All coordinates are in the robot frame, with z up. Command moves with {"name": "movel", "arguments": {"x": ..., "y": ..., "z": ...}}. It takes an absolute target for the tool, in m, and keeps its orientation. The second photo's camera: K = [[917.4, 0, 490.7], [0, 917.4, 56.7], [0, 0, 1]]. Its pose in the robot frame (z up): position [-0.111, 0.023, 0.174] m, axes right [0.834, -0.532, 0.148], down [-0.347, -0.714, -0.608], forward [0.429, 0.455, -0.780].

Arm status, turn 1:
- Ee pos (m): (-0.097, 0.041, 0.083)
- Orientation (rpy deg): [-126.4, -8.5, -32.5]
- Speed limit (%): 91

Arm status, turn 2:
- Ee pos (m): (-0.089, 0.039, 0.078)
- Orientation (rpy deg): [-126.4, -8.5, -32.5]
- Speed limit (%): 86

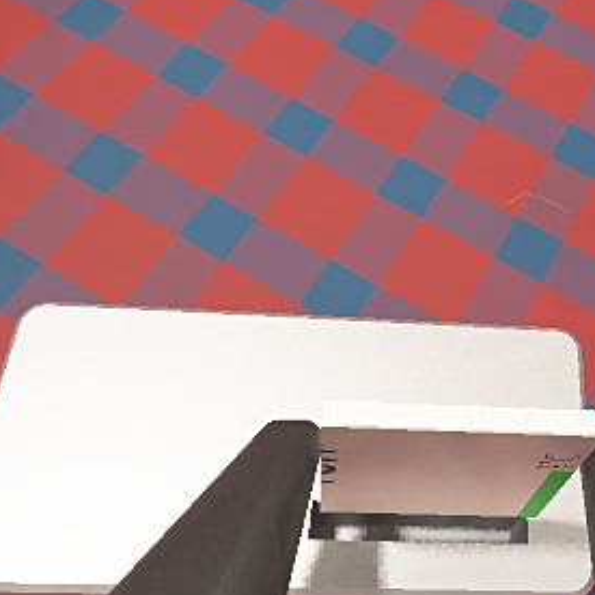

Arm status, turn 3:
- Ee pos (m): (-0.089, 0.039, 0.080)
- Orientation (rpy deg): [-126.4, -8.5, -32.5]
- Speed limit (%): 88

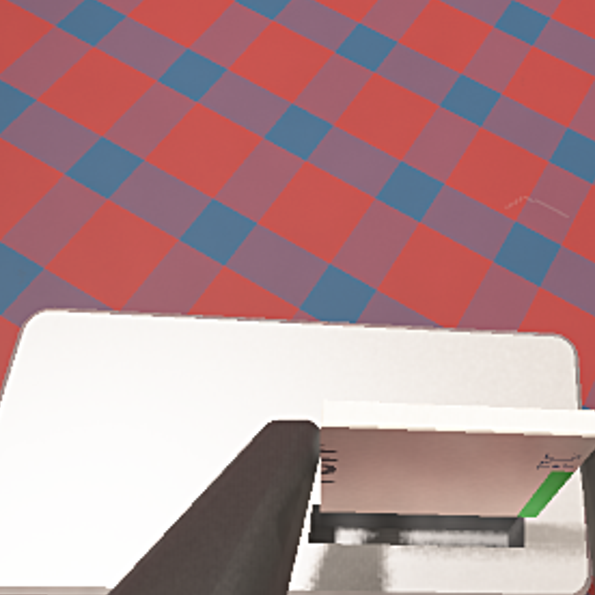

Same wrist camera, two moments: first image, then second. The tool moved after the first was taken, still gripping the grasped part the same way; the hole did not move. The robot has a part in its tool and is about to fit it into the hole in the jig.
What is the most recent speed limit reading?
88%
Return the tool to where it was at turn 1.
{"name": "movel", "arguments": {"x": -0.097, "y": 0.041, "z": 0.083}}
